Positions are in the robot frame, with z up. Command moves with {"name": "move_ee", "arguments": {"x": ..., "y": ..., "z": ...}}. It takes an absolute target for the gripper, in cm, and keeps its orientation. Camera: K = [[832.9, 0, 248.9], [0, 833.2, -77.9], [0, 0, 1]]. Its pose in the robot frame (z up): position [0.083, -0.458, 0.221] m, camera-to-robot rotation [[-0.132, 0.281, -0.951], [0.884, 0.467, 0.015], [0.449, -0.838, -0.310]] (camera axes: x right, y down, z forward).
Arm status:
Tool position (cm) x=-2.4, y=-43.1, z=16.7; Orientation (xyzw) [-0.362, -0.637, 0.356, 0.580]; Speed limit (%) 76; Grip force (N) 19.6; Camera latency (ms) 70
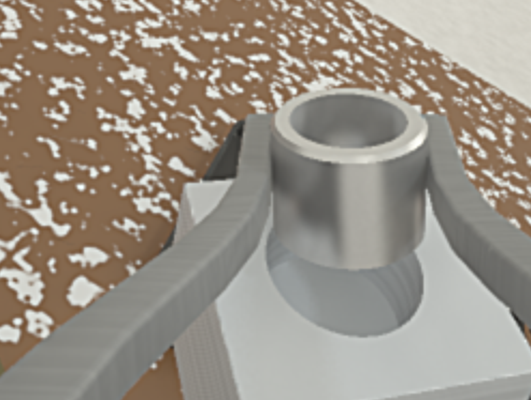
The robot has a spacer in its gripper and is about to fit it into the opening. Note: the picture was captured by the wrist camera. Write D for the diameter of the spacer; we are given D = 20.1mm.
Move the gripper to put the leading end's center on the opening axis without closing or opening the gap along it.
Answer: {"name": "move_ee", "arguments": {"x": -2.0, "y": -43.0, "z": 16.6}}
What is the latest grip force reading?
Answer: 19.6 N
